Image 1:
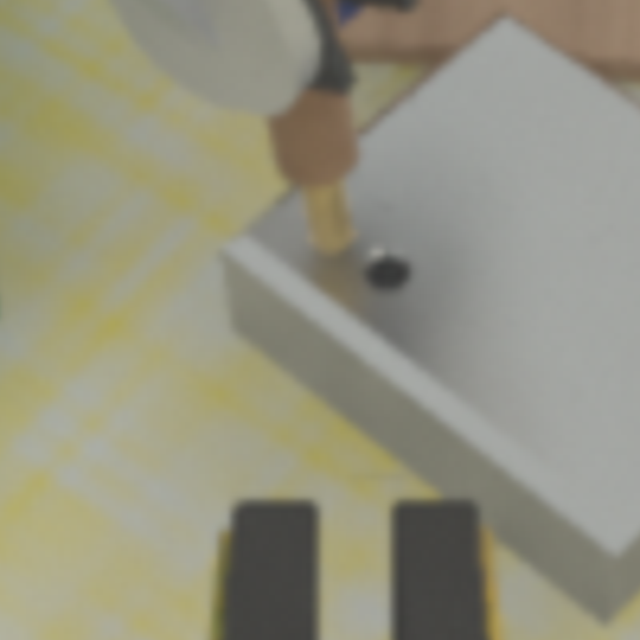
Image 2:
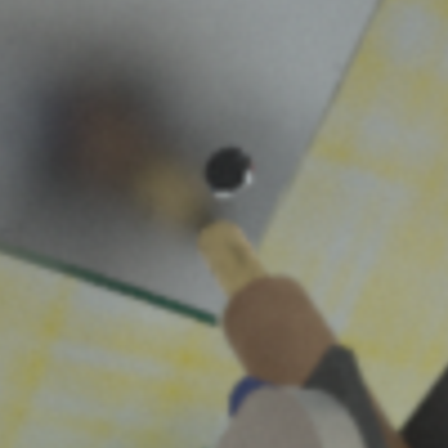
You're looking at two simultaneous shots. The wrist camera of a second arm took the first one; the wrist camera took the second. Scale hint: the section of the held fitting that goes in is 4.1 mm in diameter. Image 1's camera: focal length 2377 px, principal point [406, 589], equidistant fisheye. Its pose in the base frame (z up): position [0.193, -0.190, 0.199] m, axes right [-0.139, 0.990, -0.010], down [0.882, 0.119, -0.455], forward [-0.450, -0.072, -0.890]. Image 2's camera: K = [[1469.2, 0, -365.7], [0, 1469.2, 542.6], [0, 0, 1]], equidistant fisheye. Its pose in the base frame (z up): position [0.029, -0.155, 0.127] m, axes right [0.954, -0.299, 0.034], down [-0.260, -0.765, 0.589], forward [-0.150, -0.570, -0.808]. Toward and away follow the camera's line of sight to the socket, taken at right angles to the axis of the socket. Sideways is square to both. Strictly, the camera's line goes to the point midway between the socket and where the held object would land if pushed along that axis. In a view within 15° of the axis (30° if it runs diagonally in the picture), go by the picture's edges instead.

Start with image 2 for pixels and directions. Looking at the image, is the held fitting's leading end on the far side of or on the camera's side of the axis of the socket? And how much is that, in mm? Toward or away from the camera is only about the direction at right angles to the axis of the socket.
Far side, 3.4 mm

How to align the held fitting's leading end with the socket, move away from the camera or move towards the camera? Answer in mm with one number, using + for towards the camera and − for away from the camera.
+3.4

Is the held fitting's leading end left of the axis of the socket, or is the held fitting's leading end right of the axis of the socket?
Left

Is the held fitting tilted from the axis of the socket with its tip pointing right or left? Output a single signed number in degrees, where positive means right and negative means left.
+5

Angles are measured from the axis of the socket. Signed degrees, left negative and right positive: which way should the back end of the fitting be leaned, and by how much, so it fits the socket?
+5°

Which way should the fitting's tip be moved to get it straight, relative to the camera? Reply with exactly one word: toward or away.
away

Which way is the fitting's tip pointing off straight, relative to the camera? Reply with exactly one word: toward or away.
toward
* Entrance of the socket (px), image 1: [387, 272]
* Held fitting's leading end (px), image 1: [332, 236]
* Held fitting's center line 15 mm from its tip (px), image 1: [312, 131]
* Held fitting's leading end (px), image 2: [219, 241]
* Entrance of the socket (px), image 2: [228, 171]
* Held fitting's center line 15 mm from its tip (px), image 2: [280, 338]
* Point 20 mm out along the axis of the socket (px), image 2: [326, 274]
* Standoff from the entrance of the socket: 1.7 mm
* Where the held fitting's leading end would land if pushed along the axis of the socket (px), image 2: [212, 232]
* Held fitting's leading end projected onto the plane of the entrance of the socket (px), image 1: [333, 247]
